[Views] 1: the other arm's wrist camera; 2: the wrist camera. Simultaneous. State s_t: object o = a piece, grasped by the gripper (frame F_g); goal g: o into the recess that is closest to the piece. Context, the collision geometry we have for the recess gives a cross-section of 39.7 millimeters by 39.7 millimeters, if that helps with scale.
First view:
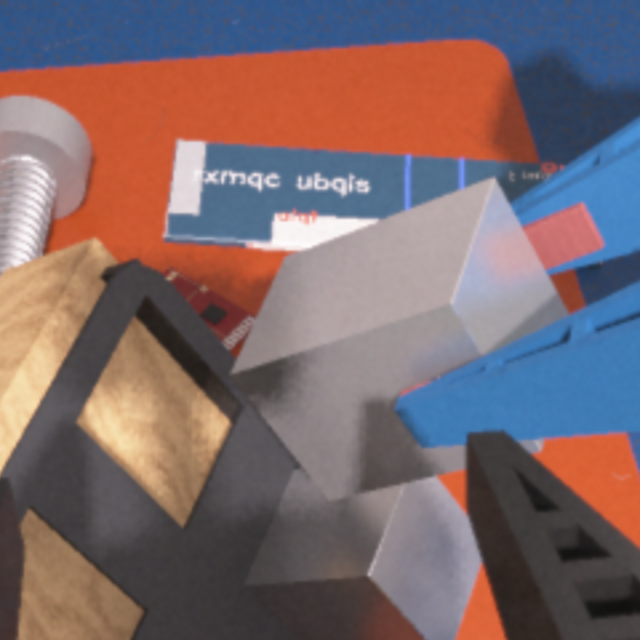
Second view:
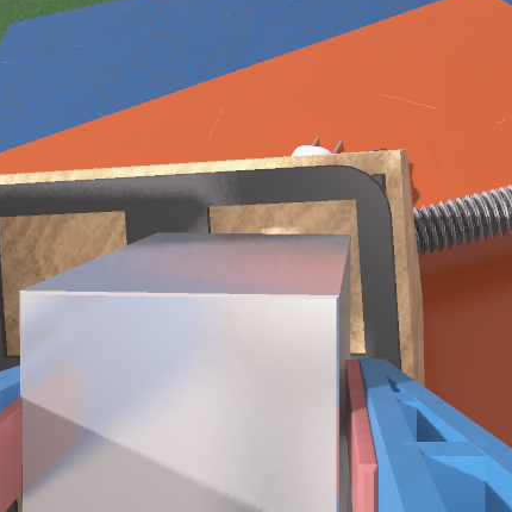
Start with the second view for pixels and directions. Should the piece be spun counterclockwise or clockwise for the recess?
Counterclockwise

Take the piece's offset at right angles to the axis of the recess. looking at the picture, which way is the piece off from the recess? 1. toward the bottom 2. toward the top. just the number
1

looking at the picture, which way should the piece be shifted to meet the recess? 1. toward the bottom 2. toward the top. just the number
2

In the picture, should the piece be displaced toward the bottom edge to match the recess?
No

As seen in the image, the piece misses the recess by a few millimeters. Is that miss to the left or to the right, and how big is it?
To the right, 3.6 mm

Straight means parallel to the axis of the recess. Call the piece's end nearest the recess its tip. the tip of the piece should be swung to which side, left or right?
right

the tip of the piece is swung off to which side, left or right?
left

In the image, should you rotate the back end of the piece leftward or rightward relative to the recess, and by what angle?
Leftward, 6°
